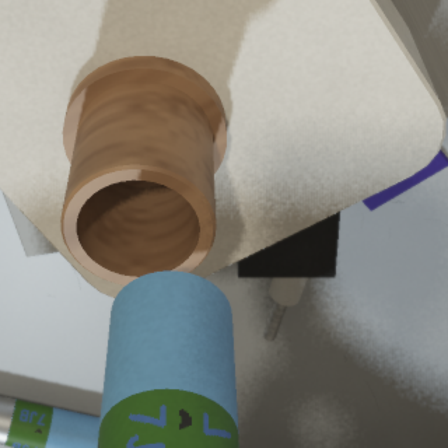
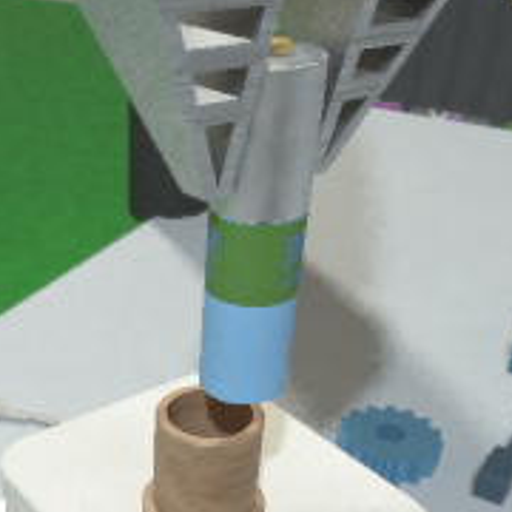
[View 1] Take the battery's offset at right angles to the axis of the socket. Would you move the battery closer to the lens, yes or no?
Yes
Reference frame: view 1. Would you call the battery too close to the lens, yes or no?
No
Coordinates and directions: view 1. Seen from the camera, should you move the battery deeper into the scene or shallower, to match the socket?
Shallower
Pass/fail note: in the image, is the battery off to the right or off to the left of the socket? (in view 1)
Off to the right
